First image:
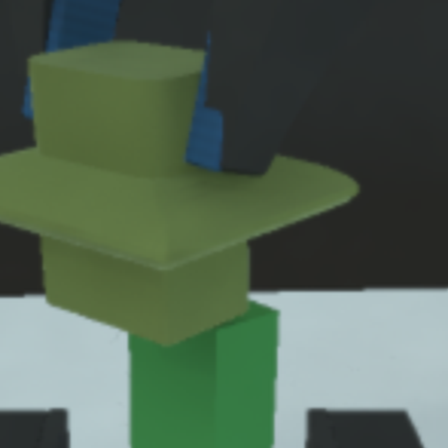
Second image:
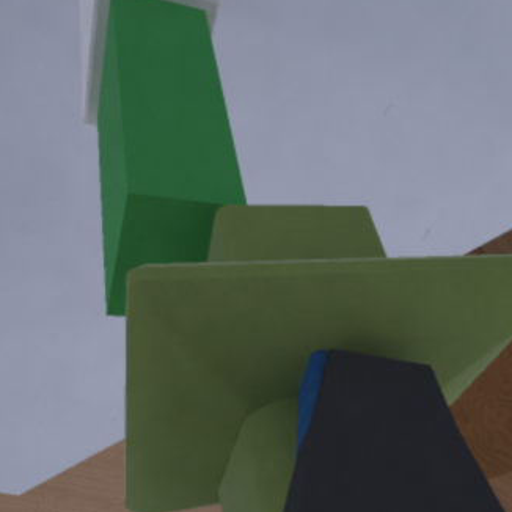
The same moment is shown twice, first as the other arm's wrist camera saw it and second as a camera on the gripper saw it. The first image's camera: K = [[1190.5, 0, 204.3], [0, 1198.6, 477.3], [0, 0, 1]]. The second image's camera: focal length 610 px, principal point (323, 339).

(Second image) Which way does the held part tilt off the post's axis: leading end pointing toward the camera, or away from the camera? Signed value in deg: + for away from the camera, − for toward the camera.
-1
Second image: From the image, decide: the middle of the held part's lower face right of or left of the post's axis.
right
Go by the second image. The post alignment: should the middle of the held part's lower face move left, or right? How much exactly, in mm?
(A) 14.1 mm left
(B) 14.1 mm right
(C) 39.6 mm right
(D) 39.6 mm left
A
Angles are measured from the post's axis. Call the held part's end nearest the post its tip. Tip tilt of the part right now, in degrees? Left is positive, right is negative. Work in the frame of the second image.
+2°
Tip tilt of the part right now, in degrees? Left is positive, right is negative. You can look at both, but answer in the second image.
+2°
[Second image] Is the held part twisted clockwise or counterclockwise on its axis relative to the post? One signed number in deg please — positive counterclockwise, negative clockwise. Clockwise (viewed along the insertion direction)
7
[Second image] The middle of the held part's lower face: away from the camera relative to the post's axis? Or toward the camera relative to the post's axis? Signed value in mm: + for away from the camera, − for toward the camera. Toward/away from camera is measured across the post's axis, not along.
3.7
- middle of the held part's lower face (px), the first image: (145, 307)
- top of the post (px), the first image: (202, 300)
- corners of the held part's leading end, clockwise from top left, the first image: (42, 303), (126, 272), (251, 311), (168, 347)
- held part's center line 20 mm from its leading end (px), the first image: (140, 195)
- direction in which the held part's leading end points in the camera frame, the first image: [0.02, 0.87, 0.49]
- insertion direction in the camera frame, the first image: [-0.02, 0.88, 0.47]
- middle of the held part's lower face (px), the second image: (273, 279)
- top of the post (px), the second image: (171, 265)
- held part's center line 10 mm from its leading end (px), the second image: (288, 335)
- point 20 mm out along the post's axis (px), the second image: (186, 387)
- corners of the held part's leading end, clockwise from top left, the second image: (216, 202), (371, 204), (313, 332), (192, 341)
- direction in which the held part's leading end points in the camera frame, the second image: [-0.25, -0.84, 0.49]
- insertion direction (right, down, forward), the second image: [-0.22, -0.83, 0.51]
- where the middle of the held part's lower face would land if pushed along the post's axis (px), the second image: (270, 266)
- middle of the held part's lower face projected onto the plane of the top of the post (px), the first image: (146, 320)
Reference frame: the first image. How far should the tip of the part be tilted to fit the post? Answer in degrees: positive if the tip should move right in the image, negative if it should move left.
-2°
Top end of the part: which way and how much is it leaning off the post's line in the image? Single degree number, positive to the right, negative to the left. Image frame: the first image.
-2°
